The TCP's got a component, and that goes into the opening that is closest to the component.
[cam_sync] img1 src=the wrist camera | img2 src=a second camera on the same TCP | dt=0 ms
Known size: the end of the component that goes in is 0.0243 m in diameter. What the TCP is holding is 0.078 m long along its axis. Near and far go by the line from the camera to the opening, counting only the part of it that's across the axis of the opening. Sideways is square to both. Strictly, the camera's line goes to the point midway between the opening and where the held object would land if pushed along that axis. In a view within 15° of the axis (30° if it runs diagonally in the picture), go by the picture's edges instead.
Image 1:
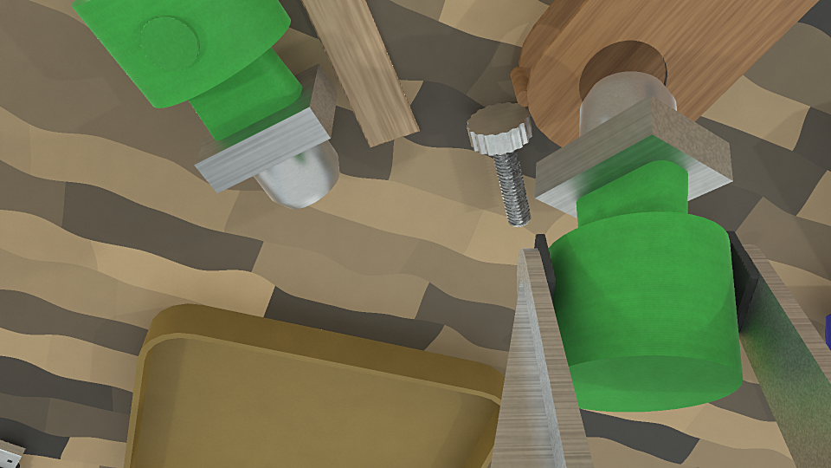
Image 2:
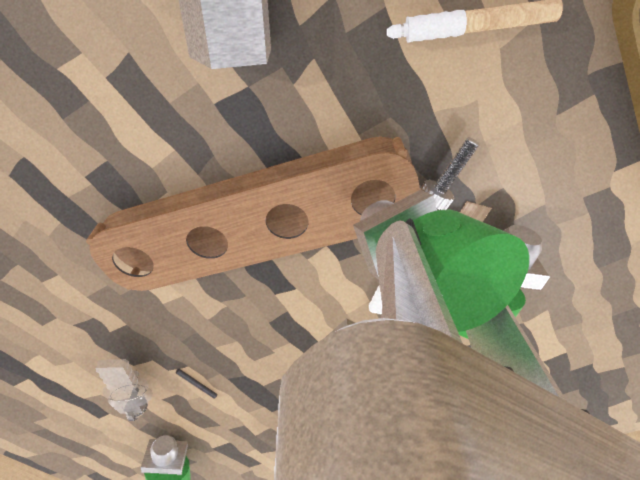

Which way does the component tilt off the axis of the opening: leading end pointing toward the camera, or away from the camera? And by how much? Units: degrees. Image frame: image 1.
18 degrees toward
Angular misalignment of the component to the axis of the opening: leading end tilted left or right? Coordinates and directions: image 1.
Right
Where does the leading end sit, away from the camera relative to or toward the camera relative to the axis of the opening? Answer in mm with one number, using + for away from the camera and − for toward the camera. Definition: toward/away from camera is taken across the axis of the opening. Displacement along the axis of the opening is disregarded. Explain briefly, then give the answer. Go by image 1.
Image 1: leading end at x=626, y=95, opening at x=623, y=82
Image 2: leading end at x=376, y=220, opening at x=373, y=199
Let g be the gap along the axis, d the offset away from image 1's camera, and s the offset to the right in image 1
s ≈ -0.7 mm
In image 1 it looks 3.6 mm out along the axis: 0.49 g + 0.87 d = 3.6
In image 2 it looks 11.2 mm out along the axis: 0.55 g - 0.79 d - 0.27 s = 11.2
Solving: g = 14.4 mm, d = -3.9 mm
So: -3.9
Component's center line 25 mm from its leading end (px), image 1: x=629, y=176
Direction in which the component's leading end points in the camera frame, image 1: [0.10, -0.88, 0.46]
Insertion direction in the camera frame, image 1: [-0.02, -0.59, 0.80]
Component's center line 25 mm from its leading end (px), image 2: x=401, y=236
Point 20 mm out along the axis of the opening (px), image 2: x=377, y=220
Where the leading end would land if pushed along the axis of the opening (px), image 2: x=373, y=205
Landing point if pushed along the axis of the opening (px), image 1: x=614, y=72
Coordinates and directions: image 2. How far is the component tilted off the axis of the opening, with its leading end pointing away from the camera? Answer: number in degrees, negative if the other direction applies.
11
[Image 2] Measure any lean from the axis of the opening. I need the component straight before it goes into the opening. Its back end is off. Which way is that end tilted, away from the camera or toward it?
Toward the camera.
